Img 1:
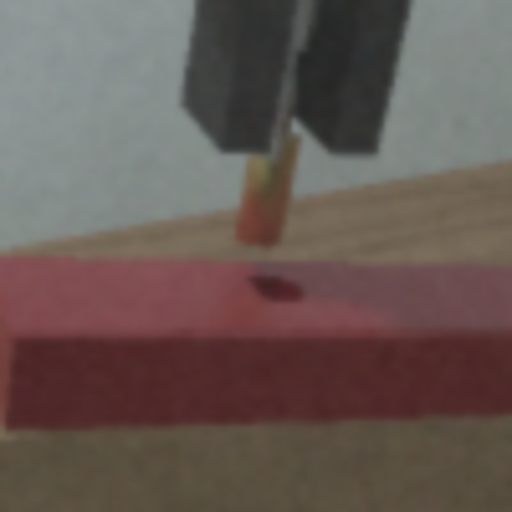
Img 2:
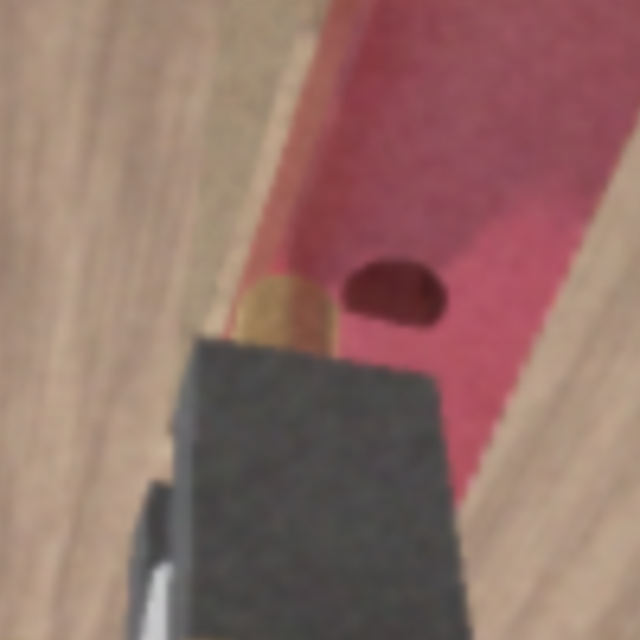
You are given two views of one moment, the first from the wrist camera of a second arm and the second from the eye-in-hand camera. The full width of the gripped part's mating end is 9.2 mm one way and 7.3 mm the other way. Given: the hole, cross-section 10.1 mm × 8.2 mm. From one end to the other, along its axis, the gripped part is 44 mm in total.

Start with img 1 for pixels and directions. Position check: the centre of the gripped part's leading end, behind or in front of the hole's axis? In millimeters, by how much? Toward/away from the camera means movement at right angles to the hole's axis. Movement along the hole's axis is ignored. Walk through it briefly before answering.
Img 1: tip at (253, 238), hole at (273, 288)
Img 2: tip at (289, 311), hole at (394, 298)
Let g be the gap along the axis, d the offset away from img 1's camera, and s the offset to the right in img 1
s ≈ -4.5 mm
In img 1 it looks 7.2 mm out along the axis: 0.93 g + 0.38 d = 7.2
In img 2 it looks 1.0 mm out along the axis: 0.7 g - 0.49 d - 0.52 s = 1.0
Solving: g = 4.2 mm, d = 8.7 mm
Answer: 8.7 mm behind

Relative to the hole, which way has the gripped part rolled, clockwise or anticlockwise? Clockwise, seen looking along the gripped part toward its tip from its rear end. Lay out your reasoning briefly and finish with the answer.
Across its tip, its midline runs from (232, 233) to (274, 242)
Matched to the hole, that would run from (233, 237) to (273, 239)
So it's rolled about 30° clockwise
Answer: Clockwise

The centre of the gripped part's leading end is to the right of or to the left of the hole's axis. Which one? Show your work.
Tip at (253, 238), hole at (273, 288)
Gap along the axis ≈ 4.2 mm
Pushed straight in, it lands at (249, 262)
Its miss has a component of 28.7 px to the left
Scale that way ≈ 6.38 px/mm
Offset = 28.7 / 6.38 = 4.5 mm
Answer: Left

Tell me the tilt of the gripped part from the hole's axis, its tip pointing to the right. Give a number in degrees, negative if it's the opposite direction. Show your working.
Tip at (253, 238)
10 mm back along its center line: (264, 177)
If it were straight, that would be at (264, 178)
The difference has a component of 0.4 px to the left
At about 6.43 px/mm, that's 0.4 / 6.43 = 0.1 mm
Its rear end leans asin(0.1 / 10) = 1° that way, so its tip points to the right
Answer: +1

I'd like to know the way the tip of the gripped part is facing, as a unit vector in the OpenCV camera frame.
[-0.16, 0.92, 0.35]

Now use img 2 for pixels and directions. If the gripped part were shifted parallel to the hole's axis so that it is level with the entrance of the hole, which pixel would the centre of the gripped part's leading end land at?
(290, 278)

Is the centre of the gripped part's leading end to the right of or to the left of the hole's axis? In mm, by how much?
9.7 mm left
